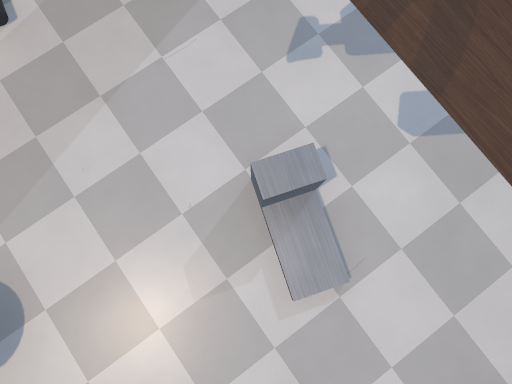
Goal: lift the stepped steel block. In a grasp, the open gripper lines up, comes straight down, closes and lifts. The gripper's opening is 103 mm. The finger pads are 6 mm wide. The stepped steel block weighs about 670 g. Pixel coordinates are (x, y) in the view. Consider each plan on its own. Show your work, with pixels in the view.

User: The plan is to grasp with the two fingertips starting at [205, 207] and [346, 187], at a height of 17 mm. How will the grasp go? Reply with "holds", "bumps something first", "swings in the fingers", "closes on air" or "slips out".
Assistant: Way in: clear.
The fingers overlap it by 32 mm from their tips.
Width at the pads: 44 mm
Once gripped, the pads press on it about 5° from head-on.
Weight: about 670 g
Center of mass: [292, 204], 6 mm horizontally from the middle of where it's gripped
The pads can hold that.
Answer: holds

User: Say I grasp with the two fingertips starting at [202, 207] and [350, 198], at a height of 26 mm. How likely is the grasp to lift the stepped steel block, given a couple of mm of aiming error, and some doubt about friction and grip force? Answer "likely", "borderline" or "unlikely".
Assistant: Way in: clear.
The fingers overlap it by 24 mm from their tips.
They meet a corner or a slope.
That's too steep for friction to hold.
Answer: unlikely

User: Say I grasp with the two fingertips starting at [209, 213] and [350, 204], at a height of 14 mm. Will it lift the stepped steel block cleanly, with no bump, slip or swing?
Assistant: Way in: clear.
The fingers overlap it by 34 mm from their tips.
They meet a corner or a slope.
That's too steep for friction to hold.
Answer: No.

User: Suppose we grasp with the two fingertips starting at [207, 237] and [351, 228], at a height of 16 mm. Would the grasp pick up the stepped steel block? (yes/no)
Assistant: Way in: clear.
Between the pads: nothing. They close 6 mm short of it.
Answer: no

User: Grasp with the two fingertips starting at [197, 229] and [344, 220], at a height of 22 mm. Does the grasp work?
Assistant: Way in: clear.
Between the pads: nothing. They close 11 mm to the side of it.
Answer: No.
